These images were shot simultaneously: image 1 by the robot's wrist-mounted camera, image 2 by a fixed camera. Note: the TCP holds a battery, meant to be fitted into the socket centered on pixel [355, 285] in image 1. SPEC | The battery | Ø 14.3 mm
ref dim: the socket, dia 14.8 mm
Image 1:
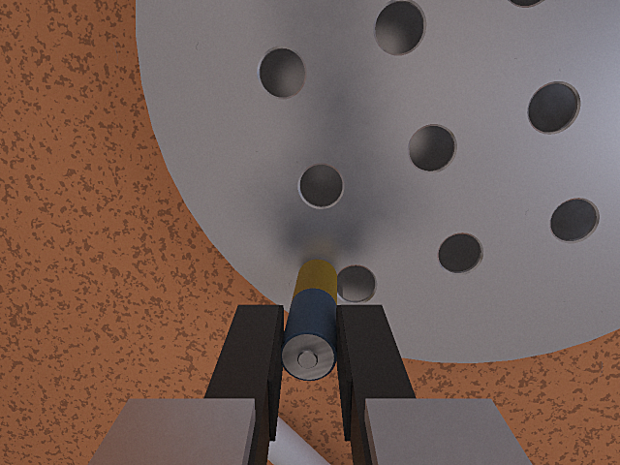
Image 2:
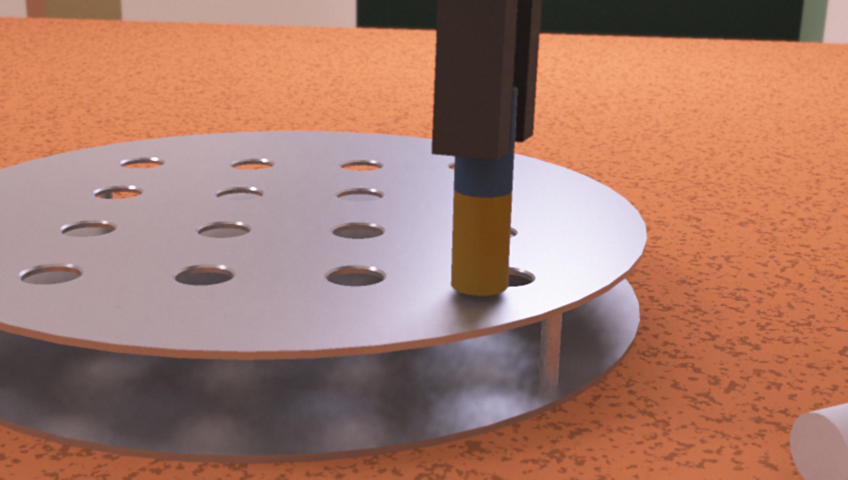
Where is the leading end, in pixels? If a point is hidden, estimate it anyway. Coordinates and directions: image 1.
(317, 277)

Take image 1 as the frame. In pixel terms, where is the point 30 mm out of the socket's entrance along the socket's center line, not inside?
(359, 326)

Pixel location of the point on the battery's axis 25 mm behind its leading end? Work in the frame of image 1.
(313, 309)

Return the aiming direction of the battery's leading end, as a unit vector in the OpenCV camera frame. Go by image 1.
[0.07, -0.29, 0.95]

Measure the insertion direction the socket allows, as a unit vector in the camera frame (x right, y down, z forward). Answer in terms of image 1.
[0.07, -0.29, 0.95]

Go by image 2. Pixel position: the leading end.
(479, 286)

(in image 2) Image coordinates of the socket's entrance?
(504, 276)

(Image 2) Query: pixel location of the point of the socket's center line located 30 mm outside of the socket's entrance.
(510, 163)

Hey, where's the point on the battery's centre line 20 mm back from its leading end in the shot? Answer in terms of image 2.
(482, 209)

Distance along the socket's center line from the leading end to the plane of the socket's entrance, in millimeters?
1.5 mm

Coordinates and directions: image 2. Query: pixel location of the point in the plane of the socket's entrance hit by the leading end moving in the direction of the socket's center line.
(479, 292)

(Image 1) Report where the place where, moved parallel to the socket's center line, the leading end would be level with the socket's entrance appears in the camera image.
(317, 275)

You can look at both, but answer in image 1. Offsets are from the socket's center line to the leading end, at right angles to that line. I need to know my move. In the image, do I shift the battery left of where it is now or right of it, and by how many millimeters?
Right of it, 13.7 mm

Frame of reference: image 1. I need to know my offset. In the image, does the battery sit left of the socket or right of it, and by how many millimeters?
Left of it, 13.7 mm

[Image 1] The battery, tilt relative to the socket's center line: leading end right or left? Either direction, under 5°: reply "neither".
neither

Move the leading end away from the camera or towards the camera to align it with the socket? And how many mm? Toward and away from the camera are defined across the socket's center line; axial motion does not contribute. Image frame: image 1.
3.5 mm away

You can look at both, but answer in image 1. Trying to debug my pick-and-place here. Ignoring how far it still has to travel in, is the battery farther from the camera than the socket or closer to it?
Closer
